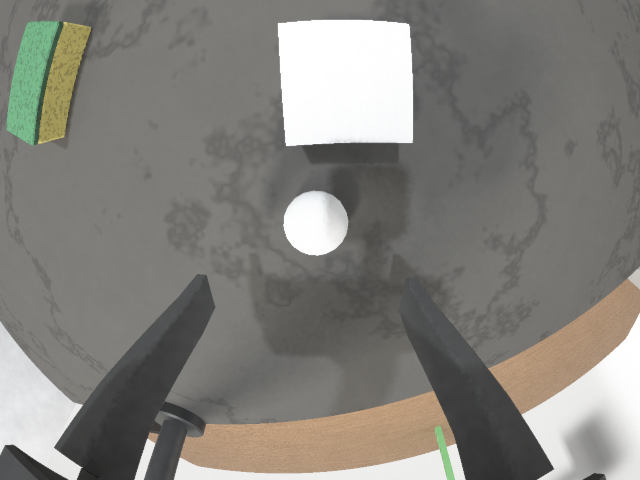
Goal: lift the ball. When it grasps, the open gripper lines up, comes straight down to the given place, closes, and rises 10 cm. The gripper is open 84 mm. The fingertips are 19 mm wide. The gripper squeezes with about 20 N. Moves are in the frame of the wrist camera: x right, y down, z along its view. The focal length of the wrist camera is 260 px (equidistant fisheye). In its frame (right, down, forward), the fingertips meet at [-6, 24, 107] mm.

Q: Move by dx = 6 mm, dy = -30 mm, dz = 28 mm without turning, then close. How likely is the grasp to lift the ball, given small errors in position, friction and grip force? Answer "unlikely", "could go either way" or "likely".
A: likely

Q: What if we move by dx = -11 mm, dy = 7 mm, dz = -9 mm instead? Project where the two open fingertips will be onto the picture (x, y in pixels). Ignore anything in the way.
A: [181, 311] and [382, 319]

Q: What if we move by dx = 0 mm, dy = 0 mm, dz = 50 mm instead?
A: [242, 277] and [377, 278]
